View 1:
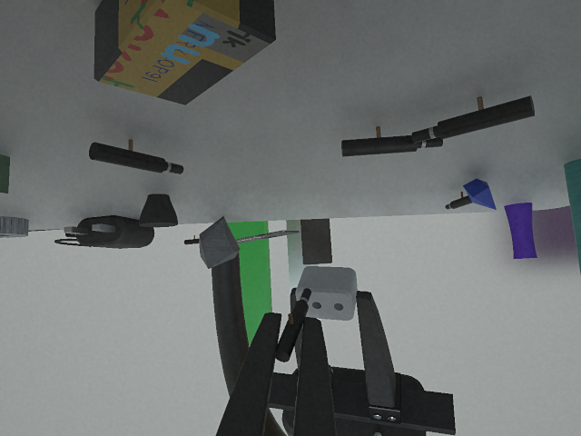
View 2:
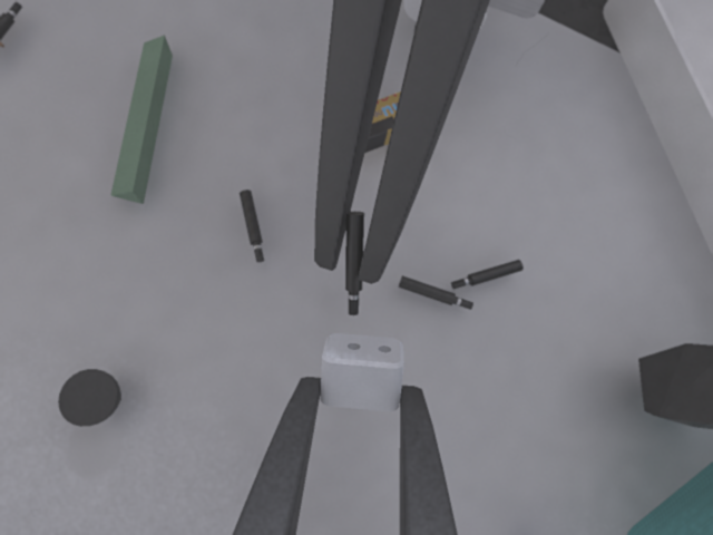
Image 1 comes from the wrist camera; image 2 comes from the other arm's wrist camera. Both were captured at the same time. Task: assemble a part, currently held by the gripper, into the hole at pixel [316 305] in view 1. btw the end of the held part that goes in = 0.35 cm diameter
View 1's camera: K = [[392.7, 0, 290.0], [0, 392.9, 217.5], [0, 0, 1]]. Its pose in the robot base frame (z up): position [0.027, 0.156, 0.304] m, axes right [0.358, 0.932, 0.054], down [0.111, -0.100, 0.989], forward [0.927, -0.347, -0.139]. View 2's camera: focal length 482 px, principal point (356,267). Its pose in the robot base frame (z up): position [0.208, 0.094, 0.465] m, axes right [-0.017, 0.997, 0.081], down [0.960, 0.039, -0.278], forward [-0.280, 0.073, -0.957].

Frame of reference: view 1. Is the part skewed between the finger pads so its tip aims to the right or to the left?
Right
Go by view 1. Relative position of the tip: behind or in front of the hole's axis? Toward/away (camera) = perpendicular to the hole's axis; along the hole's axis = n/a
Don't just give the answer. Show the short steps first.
View 1: tip at (307,291), hole at (316,305)
View 2: tip at (353,313), hole at (353,346)
Let g be the gap along the axis, d the offset away from view 1's camera, and s the offset to the right in view 1
s ≈ -5.3 mm
In view 1 it looks -4.2 mm out along the axis: 0.71 g + 0.71 d + 0.02 s = -4.2
In view 2 it looks 10.5 mm out along the axis: 0.87 g - 0.46 d - 0.18 s = 10.5
Solving: g = 5.2 mm, d = -10.9 mm
Final answer: In front
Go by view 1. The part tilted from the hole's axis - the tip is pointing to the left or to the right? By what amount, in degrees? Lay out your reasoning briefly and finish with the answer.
Tip at (307,291)
30 mm back along its center line: (284,349)
If it were straight, that would be at (288,350)
The difference has a component of 3.9 px to the left
At about 2.97 px/mm, that's 3.9 / 2.97 = 1.3 mm
Its rear end leans asin(1.3 / 30) = 2° that way, so its tip points to the right
Final answer: 2° right
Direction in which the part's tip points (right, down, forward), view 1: [0.29, -0.50, 0.82]
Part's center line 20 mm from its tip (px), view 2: (354,254)
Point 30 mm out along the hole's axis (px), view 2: (360,253)
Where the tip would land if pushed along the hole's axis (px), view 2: (352,327)
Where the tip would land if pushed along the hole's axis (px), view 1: (310,283)
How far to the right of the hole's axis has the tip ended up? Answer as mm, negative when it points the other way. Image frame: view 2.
-0.9
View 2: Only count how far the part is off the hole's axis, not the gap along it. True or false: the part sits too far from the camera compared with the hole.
True
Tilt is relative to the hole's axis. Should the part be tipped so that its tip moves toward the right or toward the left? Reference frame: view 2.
Its tip should move toward the left.
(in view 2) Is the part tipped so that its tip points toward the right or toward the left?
Its tip points toward the right.
